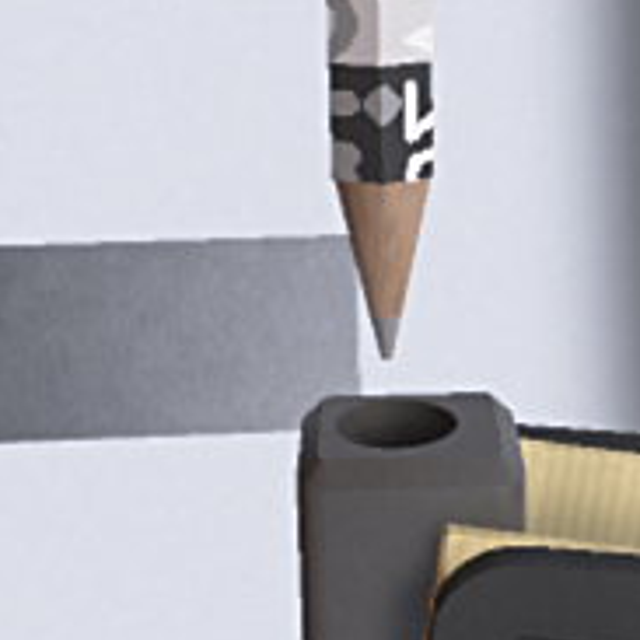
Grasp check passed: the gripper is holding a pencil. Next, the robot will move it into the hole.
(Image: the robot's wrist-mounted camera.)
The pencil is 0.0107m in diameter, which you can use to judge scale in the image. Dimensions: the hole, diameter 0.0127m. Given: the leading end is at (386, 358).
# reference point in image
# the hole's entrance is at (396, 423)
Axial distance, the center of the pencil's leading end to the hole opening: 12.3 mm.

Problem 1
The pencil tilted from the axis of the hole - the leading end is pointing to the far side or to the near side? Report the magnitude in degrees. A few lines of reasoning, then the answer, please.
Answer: Leading end at (386, 358)
20 mm back along its center line: (381, 147)
If it were straight, that would be at (380, 148)
The difference has a component of 1.2 px to the far side
At about 2.45 px/mm, that's 1.2 / 2.45 = 0.5 mm
Its rear end leans asin(0.5 / 20) = 1° that way, so its leading end points to the near side
So: 1° to the near side
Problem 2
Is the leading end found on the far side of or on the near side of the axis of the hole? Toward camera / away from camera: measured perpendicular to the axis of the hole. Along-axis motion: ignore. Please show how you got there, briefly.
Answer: Leading end at (386, 358), hole at (396, 423)
Gap along the axis ≈ 12.3 mm
Pushed straight in, it lands at (389, 482)
Its miss has a component of 58.4 px to the near side
Scale that way ≈ 4.21 px/mm
Offset = 58.4 / 4.21 = 13.9 mm
So: near side
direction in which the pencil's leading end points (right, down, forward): [0.02, 0.99, 0.14]
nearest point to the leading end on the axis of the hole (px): (393, 309)
